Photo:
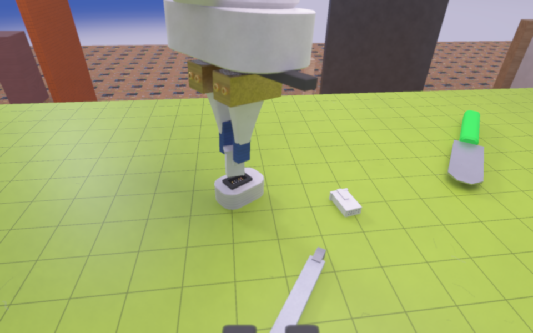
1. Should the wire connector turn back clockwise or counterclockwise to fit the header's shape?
counterclockwise
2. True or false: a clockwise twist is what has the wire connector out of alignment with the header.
True
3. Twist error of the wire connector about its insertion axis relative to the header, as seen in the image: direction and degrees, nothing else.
clockwise 24°
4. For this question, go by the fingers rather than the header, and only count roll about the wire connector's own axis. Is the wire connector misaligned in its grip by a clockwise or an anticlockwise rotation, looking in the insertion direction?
Clockwise
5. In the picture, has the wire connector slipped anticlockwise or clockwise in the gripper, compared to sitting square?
clockwise
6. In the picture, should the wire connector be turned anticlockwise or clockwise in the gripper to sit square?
anticlockwise
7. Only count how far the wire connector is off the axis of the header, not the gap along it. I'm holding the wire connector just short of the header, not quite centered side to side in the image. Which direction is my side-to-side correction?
Rightward.
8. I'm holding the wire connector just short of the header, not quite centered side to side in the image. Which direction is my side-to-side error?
Leftward.
